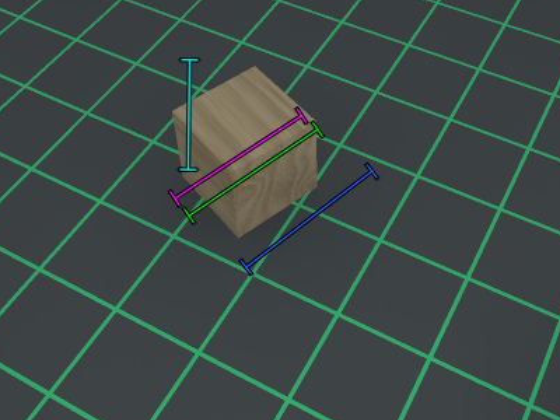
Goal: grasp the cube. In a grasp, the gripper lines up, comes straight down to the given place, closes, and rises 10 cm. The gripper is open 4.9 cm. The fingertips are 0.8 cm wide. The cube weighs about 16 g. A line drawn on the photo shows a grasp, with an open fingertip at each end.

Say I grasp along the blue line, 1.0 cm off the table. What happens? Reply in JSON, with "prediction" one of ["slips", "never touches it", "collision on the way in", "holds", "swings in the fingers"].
{"prediction": "never touches it"}
